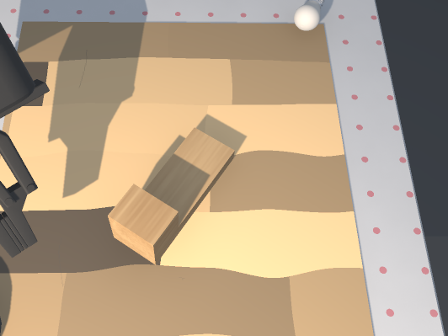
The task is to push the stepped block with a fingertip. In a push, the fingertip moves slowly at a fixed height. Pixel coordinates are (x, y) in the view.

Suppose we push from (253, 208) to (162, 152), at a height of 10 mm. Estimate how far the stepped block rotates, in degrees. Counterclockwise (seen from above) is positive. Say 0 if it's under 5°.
51

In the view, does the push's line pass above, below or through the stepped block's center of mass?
Above it

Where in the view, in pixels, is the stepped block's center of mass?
(165, 202)

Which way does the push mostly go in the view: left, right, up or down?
left
